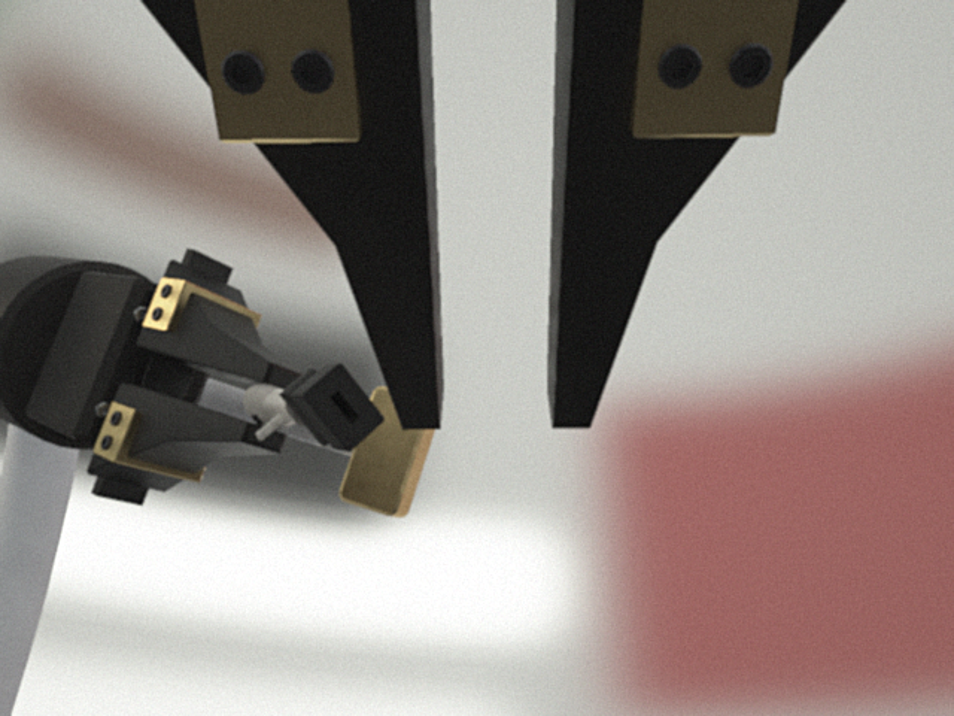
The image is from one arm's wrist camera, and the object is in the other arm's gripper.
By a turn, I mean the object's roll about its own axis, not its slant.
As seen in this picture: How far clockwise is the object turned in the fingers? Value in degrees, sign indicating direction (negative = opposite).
31
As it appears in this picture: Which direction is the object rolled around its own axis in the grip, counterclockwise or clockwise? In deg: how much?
clockwise, 31°
